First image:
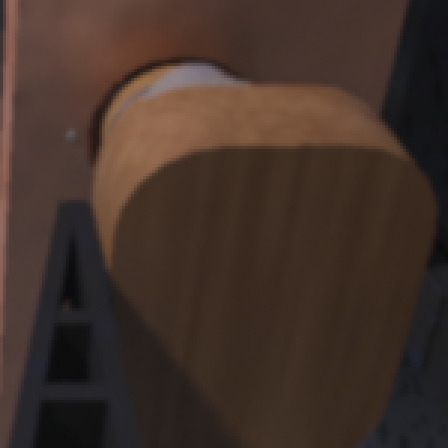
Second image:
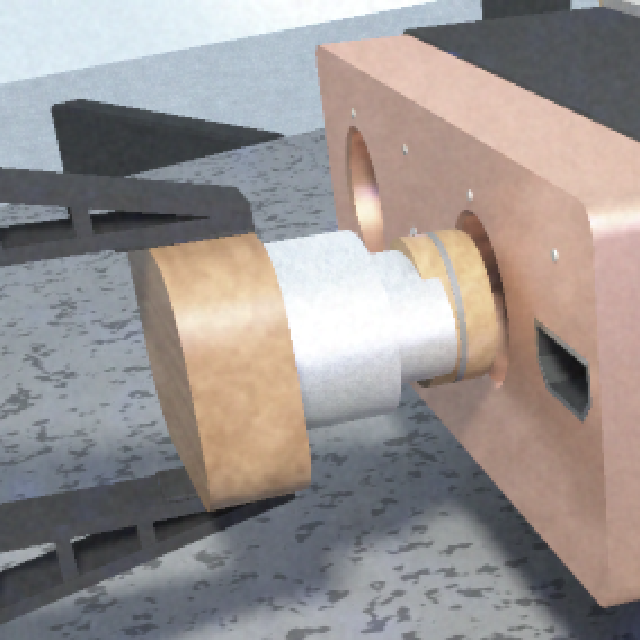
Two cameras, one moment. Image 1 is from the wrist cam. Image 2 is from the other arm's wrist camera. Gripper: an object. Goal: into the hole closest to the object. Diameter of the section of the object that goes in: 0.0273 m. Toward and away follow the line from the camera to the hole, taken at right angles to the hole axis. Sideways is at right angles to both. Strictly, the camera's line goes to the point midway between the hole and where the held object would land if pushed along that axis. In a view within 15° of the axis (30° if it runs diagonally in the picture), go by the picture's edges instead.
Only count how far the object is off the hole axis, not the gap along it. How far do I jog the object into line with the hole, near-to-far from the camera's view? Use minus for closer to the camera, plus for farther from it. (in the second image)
+3.1 mm
